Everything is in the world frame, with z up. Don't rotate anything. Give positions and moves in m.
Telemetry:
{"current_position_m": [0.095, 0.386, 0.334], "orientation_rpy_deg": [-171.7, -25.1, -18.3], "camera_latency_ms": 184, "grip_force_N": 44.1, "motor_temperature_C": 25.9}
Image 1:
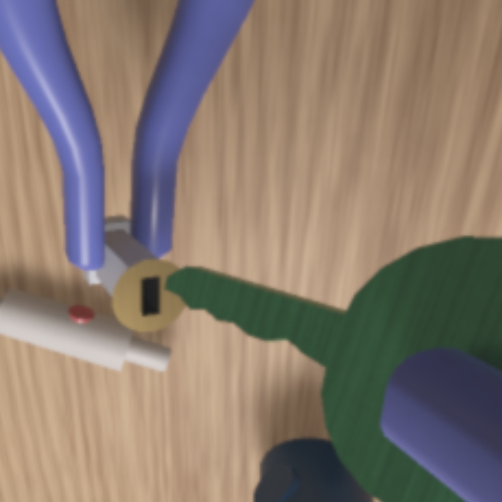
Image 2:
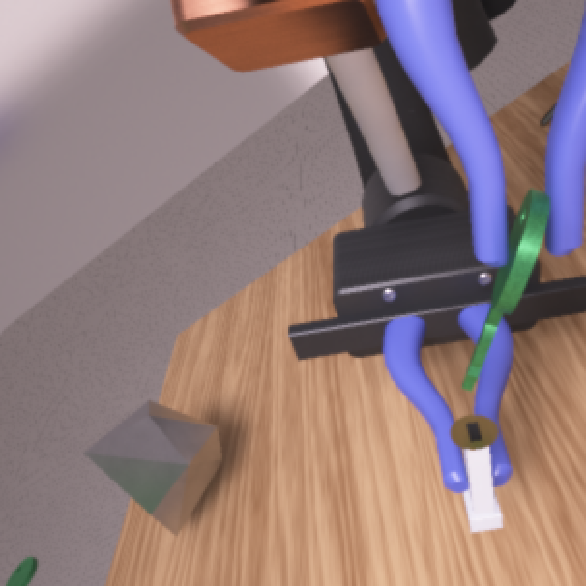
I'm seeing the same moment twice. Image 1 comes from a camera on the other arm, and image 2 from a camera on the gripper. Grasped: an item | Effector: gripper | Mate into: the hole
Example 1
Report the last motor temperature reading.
25.9 C
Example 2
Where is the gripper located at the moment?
[0.095, 0.386, 0.334]
